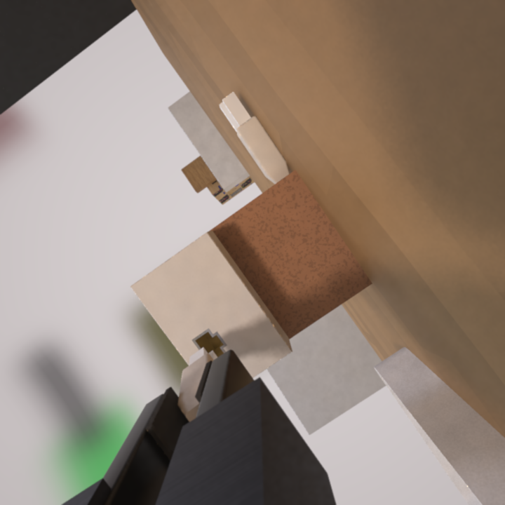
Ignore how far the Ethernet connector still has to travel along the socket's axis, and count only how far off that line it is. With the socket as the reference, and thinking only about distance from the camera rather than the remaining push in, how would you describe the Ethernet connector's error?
Further from the camera than the target

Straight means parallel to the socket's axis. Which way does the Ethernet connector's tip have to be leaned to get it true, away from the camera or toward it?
Toward
